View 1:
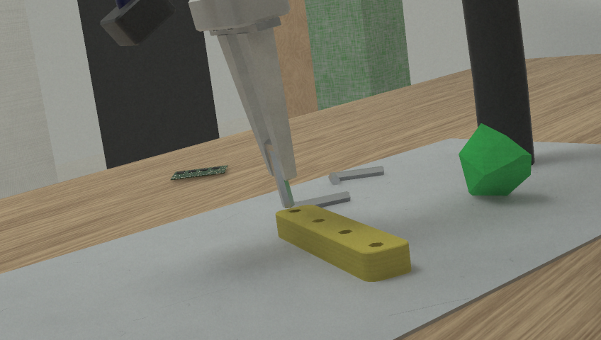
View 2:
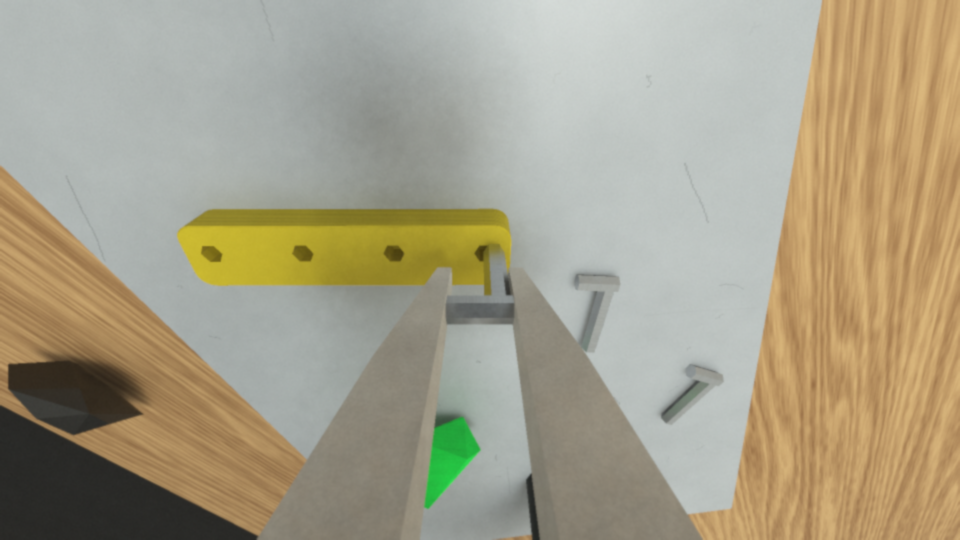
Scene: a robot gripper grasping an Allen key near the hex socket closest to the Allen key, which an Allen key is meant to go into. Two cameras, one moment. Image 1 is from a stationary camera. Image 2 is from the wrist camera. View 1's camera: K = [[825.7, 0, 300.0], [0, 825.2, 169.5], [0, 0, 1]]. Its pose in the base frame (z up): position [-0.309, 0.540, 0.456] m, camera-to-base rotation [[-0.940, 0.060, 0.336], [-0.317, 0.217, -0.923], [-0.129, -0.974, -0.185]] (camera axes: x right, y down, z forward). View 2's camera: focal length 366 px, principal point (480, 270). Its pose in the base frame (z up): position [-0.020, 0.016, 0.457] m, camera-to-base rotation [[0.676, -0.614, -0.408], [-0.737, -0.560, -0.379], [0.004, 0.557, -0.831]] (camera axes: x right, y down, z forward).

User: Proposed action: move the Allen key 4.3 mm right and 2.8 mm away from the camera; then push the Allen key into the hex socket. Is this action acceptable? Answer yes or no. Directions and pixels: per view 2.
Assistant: No. That move goes the wrong way. Swing the Allen key's tail end 8° away from the camera, pivoting on its tip. Move the Allen key 4.3 mm left and 2.8 mm away from the camera. Then slide it straight in.
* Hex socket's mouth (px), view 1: (295, 210)
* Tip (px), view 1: (288, 206)
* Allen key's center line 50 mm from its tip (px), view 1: (272, 146)
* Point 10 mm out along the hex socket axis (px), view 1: (293, 198)
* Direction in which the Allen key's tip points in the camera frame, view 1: [0.25, 0.94, 0.24]
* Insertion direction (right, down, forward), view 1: [0.13, 0.97, 0.19]
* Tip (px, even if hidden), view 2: (493, 251)
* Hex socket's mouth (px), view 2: (484, 253)
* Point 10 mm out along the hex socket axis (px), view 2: (485, 264)
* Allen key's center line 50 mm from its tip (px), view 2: (498, 308)
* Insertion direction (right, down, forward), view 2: [0.00, -0.56, 0.83]
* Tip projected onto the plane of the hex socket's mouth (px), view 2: (493, 247)
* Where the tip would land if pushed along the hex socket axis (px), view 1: (289, 210)
